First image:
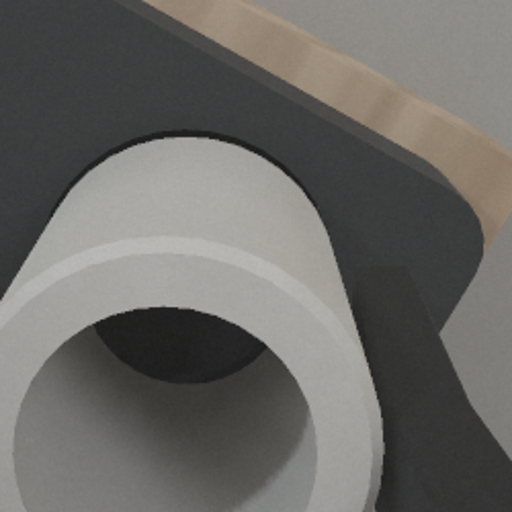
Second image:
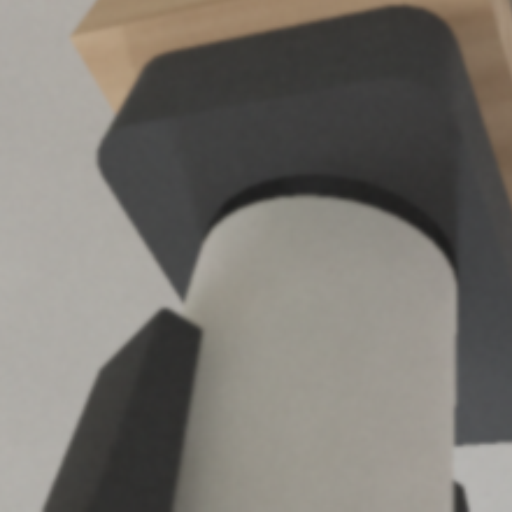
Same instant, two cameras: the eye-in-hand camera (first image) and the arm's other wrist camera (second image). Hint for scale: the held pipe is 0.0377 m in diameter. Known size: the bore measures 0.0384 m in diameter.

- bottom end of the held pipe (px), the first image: (186, 284)
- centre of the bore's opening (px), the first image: (185, 275)
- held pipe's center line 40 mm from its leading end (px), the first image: (169, 419)
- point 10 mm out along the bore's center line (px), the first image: (185, 303)
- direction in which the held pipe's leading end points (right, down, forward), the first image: [0.02, -0.10, 0.99]
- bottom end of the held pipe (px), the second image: (326, 284)
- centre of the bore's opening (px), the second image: (330, 268)
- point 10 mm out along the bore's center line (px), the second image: (319, 328)
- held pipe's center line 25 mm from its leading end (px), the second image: (295, 468)
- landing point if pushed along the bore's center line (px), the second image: (329, 267)
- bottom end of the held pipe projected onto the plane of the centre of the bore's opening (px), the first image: (186, 276)

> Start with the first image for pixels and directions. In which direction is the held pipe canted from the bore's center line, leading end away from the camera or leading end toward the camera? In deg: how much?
away, 2°

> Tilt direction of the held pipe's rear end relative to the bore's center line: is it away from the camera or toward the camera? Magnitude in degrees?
toward, 2°

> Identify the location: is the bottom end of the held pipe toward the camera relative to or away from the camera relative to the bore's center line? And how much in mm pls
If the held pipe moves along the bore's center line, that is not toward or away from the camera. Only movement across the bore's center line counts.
away, 0.1 mm

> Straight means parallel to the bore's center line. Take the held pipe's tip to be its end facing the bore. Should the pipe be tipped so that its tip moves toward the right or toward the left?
Its tip should move toward the left.

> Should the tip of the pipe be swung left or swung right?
It should be swung left.

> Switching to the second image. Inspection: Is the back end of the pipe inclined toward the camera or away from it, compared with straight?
The back end is inclined 3° away from the camera.

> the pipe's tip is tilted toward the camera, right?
yes
